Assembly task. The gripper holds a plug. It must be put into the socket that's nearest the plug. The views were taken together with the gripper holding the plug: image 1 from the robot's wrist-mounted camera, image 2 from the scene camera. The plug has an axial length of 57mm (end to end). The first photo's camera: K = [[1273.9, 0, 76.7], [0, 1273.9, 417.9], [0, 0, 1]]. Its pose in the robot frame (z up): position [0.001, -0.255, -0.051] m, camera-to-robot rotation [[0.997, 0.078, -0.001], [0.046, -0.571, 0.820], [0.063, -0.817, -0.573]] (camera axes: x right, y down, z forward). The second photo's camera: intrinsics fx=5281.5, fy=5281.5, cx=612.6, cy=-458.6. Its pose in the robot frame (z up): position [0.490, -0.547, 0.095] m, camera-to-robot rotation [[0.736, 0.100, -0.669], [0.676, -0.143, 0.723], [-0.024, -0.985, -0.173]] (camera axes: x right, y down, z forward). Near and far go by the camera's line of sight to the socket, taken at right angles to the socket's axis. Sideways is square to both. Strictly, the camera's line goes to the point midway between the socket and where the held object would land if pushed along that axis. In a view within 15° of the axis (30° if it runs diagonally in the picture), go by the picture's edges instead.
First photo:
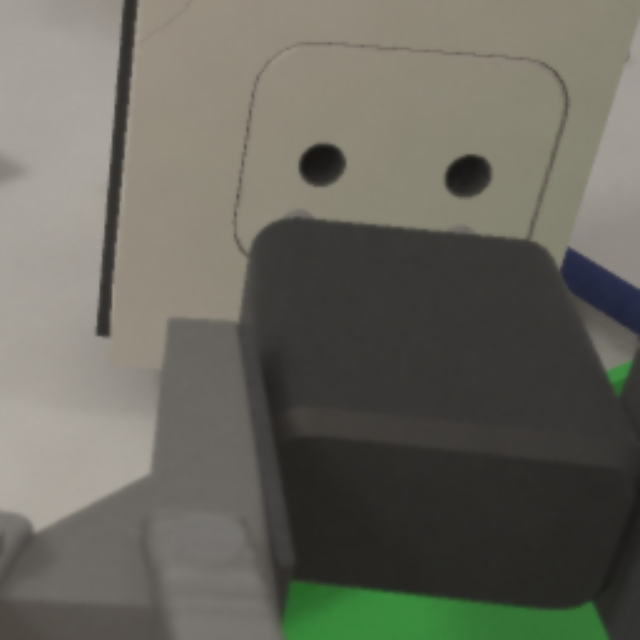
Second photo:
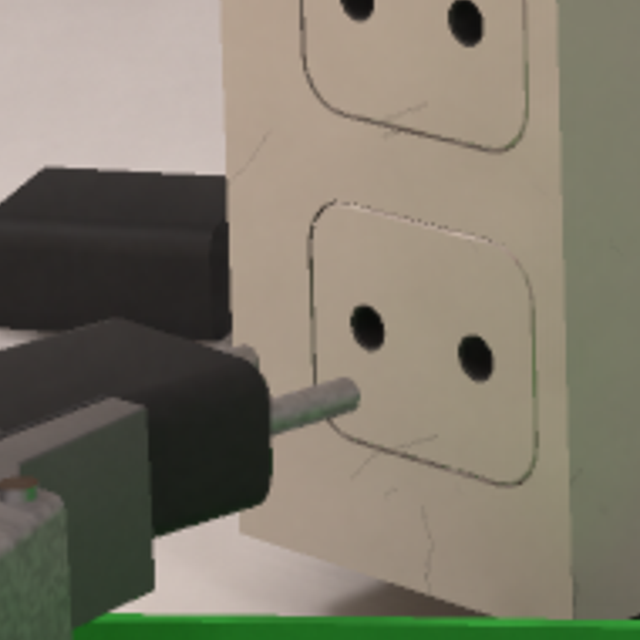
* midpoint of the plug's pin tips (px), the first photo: (377, 232)
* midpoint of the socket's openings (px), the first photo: (395, 170)
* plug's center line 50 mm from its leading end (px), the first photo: (429, 478)
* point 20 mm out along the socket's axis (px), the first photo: (422, 241)
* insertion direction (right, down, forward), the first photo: [0.05, -0.57, 0.82]
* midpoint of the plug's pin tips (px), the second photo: (300, 376)
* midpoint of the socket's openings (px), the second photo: (421, 343)
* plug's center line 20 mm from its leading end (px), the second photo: (174, 414)
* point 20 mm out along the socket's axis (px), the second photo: (306, 384)
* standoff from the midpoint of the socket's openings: 16.6 mm
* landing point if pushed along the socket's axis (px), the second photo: (395, 342)
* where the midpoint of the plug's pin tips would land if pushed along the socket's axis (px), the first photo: (358, 174)
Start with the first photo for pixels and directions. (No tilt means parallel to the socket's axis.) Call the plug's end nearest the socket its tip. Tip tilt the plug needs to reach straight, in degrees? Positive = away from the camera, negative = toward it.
-3°
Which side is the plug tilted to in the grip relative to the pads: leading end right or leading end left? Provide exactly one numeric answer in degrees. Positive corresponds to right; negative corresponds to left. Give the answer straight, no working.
5
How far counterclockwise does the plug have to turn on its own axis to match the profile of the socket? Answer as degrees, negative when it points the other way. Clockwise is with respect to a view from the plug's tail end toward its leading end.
0
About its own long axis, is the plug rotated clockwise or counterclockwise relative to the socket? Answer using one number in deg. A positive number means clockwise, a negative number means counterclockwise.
0
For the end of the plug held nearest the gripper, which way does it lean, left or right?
left
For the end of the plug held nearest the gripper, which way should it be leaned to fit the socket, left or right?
right
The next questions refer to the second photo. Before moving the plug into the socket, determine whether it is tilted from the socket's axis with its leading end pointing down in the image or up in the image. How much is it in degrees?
down, 3 degrees
